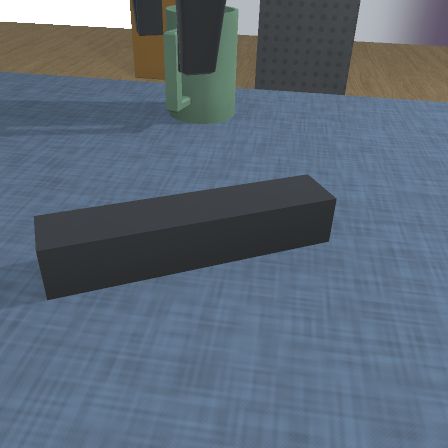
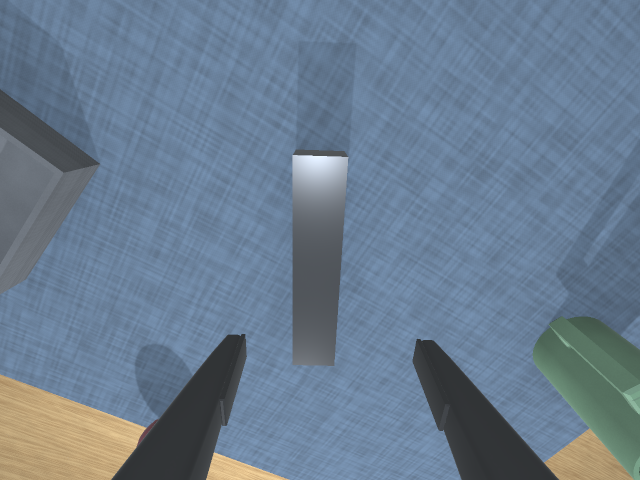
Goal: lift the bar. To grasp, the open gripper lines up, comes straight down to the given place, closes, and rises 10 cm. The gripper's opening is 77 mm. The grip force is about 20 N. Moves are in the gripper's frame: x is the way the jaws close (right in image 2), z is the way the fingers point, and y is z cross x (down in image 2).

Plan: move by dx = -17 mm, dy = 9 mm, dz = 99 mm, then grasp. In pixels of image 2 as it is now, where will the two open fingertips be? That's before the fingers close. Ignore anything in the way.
[252, 263] and [353, 266]

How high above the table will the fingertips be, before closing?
14 mm

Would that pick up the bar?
Yes.
